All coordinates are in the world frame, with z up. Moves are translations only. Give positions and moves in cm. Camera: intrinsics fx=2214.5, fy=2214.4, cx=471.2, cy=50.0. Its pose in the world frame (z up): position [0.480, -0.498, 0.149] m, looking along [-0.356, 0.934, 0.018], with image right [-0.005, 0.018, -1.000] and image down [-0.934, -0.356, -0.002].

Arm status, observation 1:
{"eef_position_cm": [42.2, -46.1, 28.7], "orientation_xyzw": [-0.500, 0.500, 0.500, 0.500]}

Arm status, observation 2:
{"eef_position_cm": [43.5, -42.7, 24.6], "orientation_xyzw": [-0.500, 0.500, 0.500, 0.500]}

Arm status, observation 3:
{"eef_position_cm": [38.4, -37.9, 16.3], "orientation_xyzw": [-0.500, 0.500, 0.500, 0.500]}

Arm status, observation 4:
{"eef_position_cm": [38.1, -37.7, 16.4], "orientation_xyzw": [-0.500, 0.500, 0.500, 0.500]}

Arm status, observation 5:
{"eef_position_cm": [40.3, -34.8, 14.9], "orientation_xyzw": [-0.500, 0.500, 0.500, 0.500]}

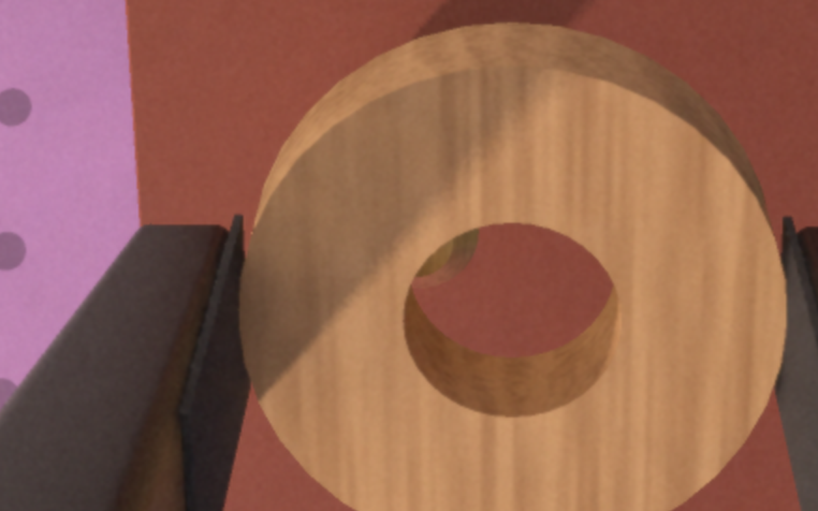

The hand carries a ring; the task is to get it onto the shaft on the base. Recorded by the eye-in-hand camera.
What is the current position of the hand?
[40.3, -34.8, 14.9]

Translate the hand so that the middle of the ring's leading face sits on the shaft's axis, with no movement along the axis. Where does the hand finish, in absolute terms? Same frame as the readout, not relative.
[40.4, -34.8, 15.7]
